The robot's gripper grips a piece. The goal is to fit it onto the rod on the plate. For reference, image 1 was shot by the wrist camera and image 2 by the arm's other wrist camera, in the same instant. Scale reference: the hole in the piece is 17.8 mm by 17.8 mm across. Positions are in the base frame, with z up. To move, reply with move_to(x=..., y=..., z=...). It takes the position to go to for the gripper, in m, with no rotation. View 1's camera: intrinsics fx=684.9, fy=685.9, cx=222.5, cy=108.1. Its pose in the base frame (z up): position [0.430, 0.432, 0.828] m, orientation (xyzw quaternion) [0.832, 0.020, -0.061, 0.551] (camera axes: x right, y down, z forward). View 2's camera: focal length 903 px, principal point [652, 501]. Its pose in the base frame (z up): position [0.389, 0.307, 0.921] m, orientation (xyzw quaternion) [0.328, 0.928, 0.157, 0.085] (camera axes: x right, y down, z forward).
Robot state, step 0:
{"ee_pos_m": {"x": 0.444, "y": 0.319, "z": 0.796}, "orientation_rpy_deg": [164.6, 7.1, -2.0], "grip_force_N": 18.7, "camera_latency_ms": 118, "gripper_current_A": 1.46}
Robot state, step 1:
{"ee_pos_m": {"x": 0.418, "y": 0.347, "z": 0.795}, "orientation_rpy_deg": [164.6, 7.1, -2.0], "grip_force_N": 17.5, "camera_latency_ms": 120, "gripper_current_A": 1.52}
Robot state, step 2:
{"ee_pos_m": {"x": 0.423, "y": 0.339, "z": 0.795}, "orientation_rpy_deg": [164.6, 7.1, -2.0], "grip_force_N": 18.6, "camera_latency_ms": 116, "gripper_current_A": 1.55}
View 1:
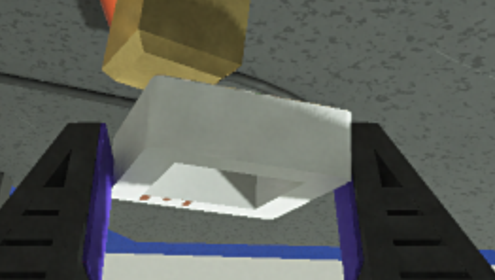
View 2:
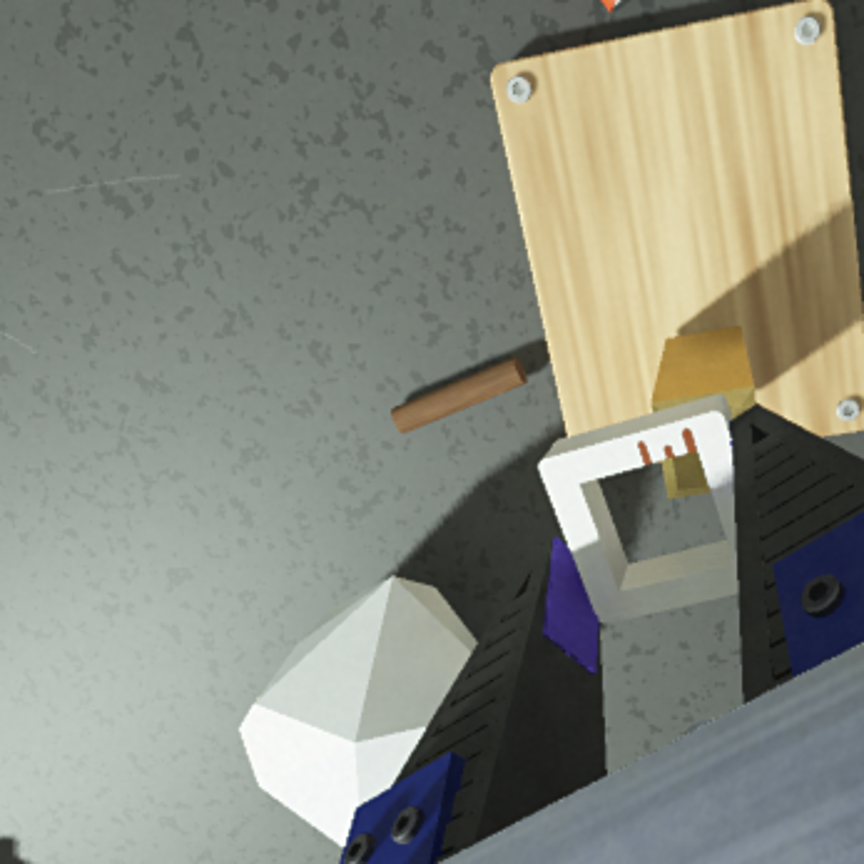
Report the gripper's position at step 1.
{"x": 0.418, "y": 0.347, "z": 0.795}
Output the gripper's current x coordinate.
0.423
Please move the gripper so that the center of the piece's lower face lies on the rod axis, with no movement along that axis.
move_to(x=0.414, y=0.338, z=0.795)
